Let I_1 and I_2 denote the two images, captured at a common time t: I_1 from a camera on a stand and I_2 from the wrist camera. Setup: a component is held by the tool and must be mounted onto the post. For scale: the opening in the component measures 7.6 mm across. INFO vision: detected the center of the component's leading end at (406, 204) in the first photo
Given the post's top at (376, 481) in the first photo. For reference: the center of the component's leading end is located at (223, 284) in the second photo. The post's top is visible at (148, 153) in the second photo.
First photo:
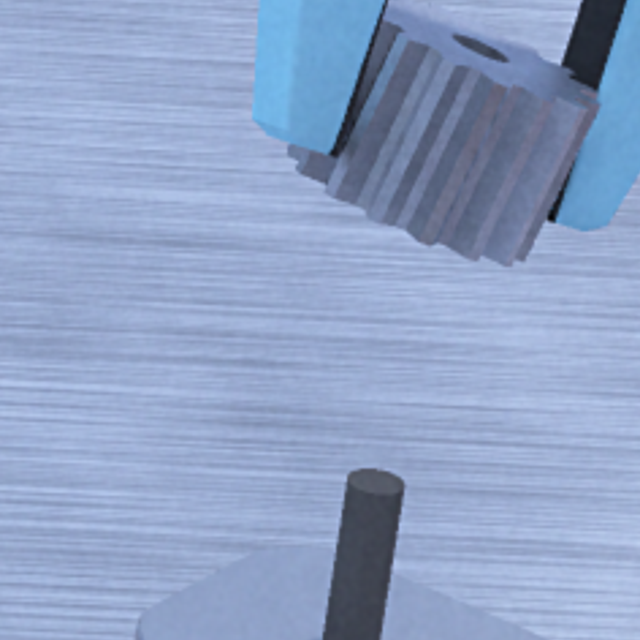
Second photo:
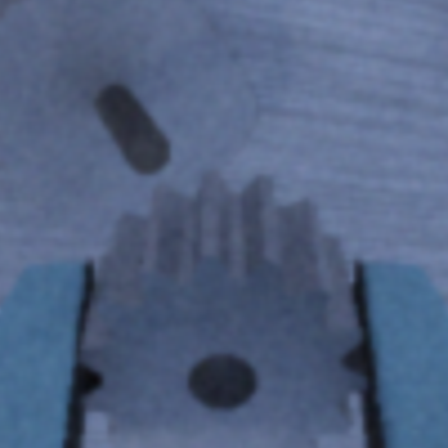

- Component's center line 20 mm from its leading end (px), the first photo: (476, 57)
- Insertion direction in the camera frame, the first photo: [-0.07, 0.91, 0.40]
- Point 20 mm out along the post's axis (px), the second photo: (185, 208)
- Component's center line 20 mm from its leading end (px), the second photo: (222, 376)
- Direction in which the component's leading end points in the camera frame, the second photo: [0.00, -0.53, 0.85]
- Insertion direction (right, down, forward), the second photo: [-0.31, -0.50, 0.80]
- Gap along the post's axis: 3.60 cm
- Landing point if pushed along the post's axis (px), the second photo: (150, 172)
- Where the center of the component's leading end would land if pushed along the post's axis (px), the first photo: (364, 470)

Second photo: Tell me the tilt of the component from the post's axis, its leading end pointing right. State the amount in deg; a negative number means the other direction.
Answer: 18

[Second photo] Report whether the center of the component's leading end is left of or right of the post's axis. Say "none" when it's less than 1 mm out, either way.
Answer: none

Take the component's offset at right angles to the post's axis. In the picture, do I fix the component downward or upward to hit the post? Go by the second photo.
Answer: Fix it upward in the picture.

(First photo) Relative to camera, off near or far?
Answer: Far
